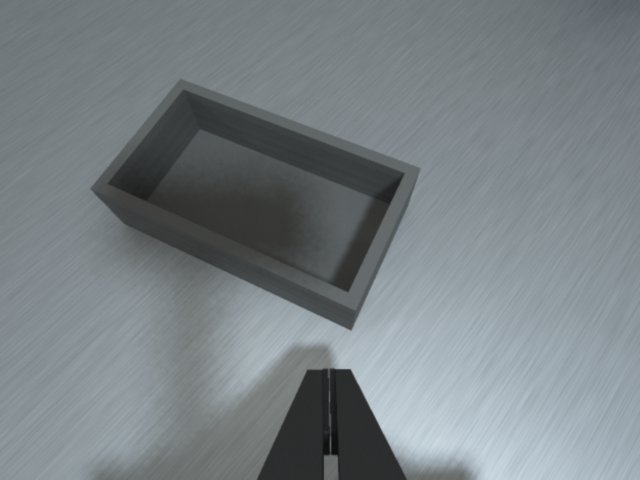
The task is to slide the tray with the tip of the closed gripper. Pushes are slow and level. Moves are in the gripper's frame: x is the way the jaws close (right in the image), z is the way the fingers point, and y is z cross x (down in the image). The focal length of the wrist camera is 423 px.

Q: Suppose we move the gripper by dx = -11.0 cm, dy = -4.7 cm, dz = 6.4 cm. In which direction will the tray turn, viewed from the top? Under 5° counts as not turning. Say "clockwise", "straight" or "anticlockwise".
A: straight

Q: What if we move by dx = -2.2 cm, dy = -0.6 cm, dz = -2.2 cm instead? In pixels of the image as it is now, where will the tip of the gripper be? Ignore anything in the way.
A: (233, 435)

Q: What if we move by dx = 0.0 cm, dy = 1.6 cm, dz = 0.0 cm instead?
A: (329, 418)
